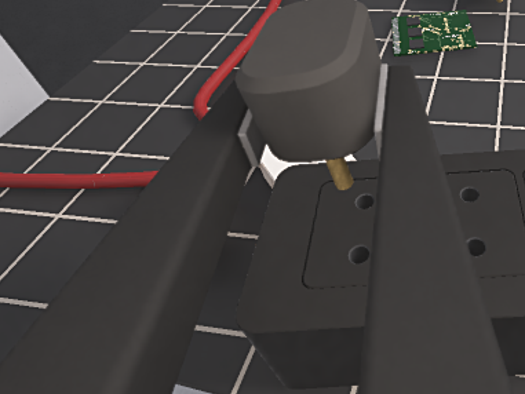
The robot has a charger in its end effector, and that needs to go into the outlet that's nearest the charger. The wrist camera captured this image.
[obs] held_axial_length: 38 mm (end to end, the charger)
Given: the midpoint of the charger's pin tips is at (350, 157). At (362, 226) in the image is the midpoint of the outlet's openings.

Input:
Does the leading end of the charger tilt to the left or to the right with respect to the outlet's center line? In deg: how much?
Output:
3.9° right
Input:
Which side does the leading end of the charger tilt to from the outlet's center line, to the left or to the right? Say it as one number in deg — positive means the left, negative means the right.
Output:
-3.9
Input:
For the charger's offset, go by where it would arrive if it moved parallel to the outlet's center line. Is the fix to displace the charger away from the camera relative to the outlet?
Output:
No
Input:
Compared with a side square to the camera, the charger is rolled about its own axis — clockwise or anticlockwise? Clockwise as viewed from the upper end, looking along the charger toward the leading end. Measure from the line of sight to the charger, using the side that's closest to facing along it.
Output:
clockwise
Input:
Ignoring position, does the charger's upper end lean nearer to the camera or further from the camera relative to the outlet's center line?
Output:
further
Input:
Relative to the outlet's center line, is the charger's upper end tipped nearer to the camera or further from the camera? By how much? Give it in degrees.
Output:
3.8° further
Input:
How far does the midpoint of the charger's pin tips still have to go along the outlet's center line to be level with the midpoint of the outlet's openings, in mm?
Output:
29 mm
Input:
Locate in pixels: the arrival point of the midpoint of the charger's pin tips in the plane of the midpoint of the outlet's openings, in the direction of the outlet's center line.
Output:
(367, 222)
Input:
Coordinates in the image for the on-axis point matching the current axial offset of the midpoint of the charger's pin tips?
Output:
(344, 162)
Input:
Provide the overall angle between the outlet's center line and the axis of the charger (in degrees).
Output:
5.4
